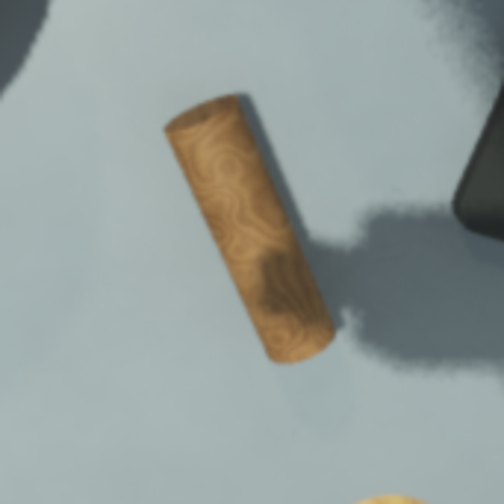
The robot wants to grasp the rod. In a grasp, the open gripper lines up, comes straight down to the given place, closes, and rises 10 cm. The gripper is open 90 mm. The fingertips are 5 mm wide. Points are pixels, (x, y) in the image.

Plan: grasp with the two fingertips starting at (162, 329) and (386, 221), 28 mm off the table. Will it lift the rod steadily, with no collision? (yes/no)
no
